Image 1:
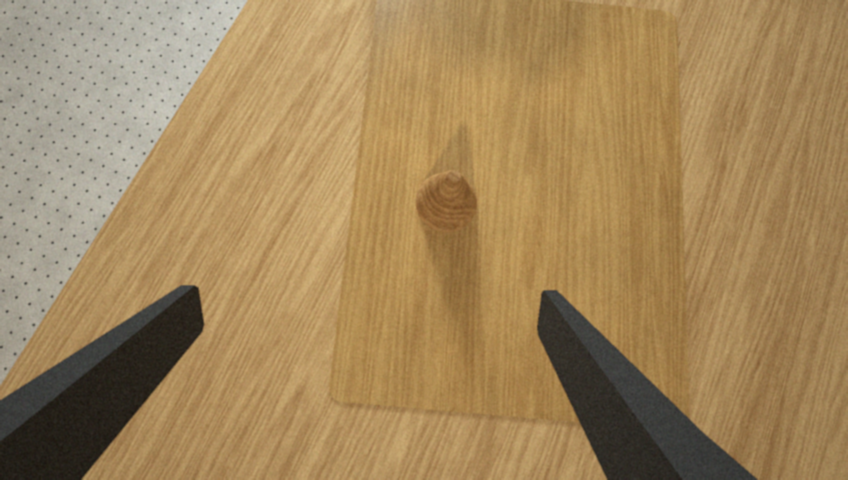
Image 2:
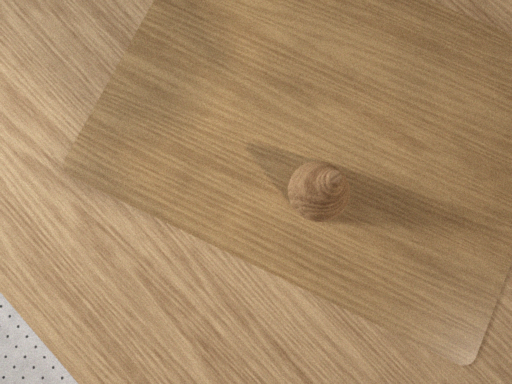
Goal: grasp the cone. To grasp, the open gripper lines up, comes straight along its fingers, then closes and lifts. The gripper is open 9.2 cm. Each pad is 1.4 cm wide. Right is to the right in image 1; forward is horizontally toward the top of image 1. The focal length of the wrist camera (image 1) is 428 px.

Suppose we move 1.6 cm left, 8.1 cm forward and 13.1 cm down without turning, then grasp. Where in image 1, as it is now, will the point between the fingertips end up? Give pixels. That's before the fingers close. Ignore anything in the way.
(366, 180)

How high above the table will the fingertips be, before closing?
3.3 cm

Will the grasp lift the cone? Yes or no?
No

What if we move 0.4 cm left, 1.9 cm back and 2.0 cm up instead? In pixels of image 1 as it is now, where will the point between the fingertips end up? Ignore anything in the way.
(345, 390)

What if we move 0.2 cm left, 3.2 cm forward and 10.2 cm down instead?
(387, 252)

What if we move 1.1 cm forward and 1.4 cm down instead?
(376, 274)

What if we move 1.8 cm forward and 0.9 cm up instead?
(371, 235)
